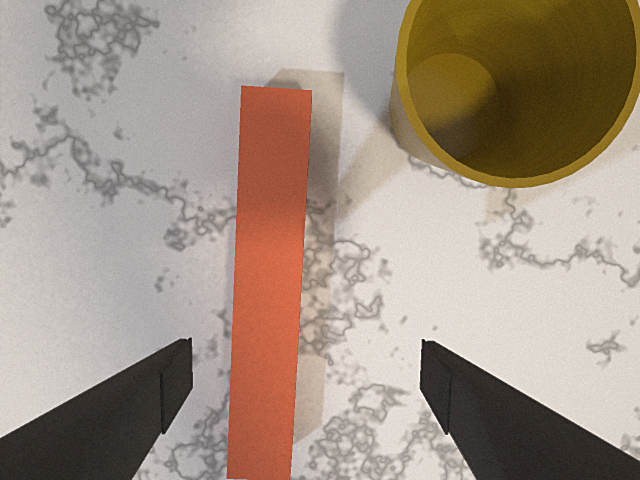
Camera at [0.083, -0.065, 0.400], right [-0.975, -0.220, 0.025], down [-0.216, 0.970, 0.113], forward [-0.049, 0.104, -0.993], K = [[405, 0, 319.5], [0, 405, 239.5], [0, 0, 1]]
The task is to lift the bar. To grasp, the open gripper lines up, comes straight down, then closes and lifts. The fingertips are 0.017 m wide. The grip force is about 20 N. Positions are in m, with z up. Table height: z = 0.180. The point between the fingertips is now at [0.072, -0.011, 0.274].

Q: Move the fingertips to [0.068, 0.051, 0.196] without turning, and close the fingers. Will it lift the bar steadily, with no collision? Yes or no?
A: Yes
